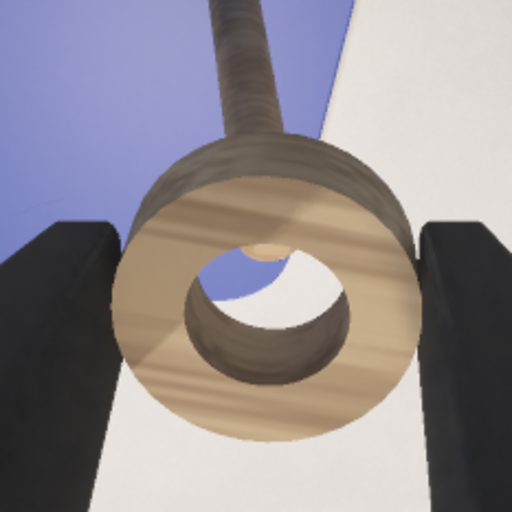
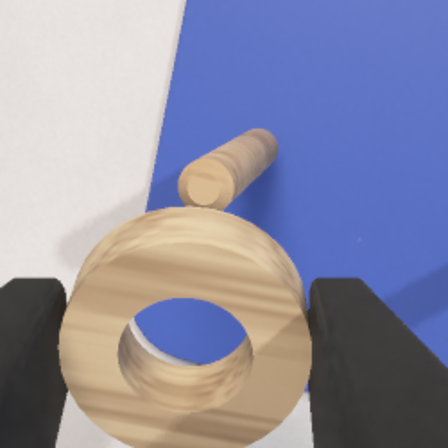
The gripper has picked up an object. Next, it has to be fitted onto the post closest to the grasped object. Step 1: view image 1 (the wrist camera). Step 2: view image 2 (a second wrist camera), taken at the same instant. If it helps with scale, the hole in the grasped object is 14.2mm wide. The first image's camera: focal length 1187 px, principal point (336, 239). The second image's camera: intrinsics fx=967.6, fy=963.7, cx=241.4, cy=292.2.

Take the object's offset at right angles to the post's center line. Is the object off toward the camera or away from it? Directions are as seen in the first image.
toward
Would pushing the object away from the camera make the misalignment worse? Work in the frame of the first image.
No
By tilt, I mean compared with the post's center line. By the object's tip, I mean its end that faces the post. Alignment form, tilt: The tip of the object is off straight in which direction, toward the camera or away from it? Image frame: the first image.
The tip is off straight by 14.7° away from the camera.
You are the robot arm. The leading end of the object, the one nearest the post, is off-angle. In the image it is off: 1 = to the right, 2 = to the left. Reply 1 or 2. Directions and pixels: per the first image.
1
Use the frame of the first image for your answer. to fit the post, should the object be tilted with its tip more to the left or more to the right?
left
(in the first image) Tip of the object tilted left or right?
Right
